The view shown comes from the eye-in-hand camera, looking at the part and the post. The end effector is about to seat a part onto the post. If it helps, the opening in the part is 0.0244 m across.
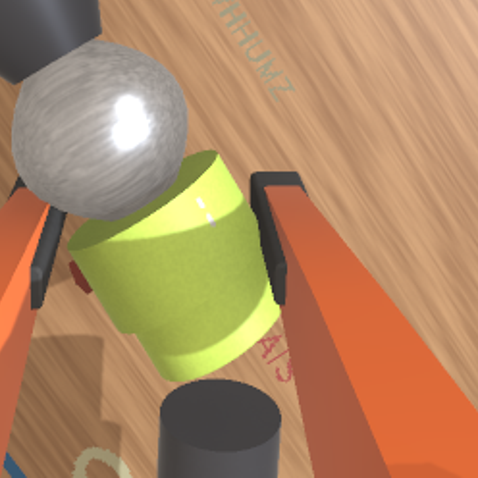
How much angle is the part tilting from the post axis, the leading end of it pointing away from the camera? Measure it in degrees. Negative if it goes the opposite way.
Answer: -1
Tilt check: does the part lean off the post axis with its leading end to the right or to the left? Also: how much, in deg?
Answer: Right, 34°
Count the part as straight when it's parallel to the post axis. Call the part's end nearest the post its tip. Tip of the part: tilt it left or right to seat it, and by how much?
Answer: Left by 34°
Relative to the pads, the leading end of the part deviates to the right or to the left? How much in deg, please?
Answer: Right, 31°
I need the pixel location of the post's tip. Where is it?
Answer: (220, 412)
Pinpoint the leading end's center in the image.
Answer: (223, 329)
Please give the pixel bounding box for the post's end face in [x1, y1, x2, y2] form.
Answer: [160, 378, 281, 451]
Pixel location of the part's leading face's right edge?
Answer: (287, 293)
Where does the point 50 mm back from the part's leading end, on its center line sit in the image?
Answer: (90, 112)
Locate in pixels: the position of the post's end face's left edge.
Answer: (160, 408)
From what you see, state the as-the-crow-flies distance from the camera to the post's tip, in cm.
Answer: 17.6 cm
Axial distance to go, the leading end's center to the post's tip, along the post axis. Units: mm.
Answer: 17.4 mm
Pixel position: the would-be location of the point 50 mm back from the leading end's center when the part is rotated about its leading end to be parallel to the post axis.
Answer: (236, 78)
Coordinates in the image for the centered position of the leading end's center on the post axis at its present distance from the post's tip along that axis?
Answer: (225, 328)
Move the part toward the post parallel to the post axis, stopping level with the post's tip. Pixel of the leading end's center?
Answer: (218, 413)
